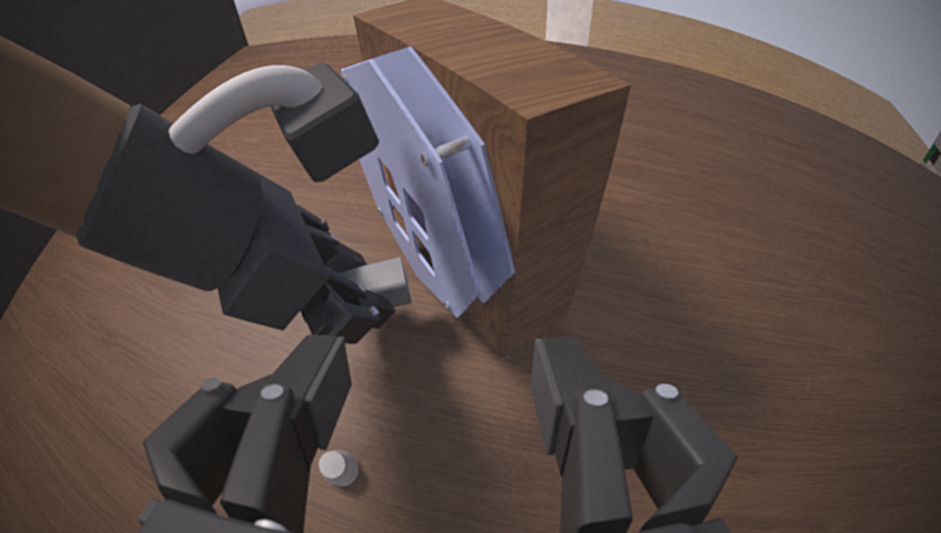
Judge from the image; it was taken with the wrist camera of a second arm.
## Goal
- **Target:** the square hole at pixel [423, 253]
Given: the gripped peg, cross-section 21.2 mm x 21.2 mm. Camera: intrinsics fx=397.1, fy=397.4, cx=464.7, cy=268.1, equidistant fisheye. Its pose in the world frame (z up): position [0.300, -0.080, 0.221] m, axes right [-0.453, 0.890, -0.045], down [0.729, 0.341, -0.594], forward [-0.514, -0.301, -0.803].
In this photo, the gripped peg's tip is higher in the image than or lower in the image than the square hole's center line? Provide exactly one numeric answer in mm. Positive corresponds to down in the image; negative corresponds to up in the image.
+9
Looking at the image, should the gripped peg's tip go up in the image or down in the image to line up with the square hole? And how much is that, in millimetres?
up, 9 mm
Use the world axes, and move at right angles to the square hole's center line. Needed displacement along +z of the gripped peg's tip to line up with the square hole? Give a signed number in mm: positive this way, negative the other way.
+18
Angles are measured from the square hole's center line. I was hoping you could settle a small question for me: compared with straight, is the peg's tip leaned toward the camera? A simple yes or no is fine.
Yes
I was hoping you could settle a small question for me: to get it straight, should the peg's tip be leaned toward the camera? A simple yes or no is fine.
No
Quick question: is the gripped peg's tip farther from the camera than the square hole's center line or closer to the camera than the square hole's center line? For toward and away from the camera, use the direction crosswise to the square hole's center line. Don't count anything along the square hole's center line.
farther
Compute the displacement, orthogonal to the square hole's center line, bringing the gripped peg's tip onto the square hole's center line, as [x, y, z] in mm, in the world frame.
[1.1, 2.0, 17.6]
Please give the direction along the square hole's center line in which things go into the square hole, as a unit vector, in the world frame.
[-0.86, 0.51, 0.00]
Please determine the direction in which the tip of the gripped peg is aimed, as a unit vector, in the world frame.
[-0.66, 0.75, 0.02]
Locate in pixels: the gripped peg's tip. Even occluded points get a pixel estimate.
(406, 280)
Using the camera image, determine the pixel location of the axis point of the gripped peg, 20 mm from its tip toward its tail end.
(372, 288)
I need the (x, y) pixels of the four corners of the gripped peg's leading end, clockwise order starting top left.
(399, 254), (406, 276), (412, 305), (405, 284)
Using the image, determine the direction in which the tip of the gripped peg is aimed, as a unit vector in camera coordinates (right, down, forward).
[0.97, -0.24, 0.10]
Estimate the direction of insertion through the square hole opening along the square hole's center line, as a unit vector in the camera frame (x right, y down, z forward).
[0.84, -0.46, 0.29]
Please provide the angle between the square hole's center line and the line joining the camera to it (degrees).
77°
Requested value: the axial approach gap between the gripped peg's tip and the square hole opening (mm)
13 mm
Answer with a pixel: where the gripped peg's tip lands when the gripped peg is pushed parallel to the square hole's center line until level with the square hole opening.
(425, 270)
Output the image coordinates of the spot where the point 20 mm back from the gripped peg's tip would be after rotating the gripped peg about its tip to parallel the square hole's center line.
(375, 296)
